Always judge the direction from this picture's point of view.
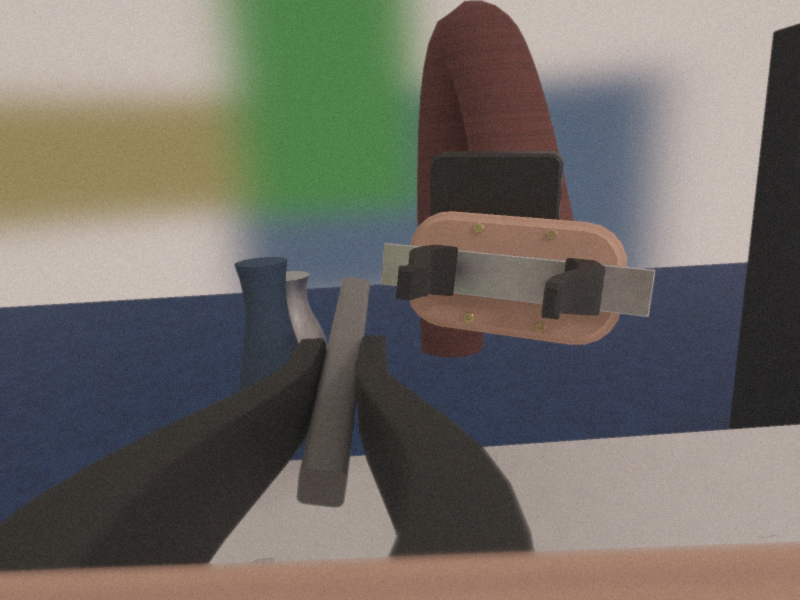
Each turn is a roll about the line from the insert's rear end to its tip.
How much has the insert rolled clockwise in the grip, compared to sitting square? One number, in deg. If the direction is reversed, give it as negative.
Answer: 12.0

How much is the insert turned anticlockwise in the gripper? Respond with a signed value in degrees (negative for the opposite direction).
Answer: -12.0
